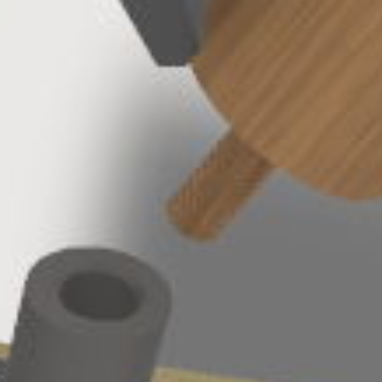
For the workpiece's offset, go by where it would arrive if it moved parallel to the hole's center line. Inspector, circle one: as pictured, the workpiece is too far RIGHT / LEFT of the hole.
Right
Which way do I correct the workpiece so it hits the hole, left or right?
left
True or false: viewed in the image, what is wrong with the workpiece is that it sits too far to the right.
True
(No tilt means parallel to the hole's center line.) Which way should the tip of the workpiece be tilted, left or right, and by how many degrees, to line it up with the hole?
Right, 21.8 degrees
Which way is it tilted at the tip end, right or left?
left
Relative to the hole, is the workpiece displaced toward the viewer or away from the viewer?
Away from the viewer
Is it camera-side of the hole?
No.
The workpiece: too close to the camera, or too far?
Too far
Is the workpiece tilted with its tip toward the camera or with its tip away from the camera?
It's tilted 2.5° with its tip away from the camera.
